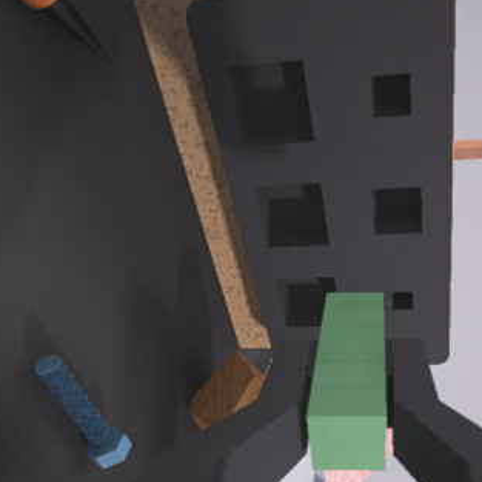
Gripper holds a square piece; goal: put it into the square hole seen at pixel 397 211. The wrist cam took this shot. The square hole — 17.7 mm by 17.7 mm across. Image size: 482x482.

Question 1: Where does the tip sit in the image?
(355, 316)

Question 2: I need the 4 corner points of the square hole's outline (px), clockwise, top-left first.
(371, 189), (421, 186), (422, 232), (375, 234)

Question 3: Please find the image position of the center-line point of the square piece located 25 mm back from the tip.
(352, 364)

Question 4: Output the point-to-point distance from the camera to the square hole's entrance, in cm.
19.0 cm

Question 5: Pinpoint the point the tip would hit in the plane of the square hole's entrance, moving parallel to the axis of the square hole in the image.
(367, 250)

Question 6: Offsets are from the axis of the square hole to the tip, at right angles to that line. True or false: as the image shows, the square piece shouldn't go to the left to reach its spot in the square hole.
True

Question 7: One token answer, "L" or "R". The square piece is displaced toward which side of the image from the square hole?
L

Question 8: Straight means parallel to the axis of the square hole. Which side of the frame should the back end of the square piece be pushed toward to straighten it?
Left

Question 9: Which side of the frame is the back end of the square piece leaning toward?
Right

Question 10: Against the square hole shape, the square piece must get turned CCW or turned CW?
CCW

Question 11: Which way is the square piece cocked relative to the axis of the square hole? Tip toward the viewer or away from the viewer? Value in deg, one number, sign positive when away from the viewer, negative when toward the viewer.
+4

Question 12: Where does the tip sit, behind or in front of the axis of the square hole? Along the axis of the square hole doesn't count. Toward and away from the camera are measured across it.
behind

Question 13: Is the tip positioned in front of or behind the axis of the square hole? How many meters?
behind, 0.017 m

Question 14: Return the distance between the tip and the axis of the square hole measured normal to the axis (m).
0.020 m
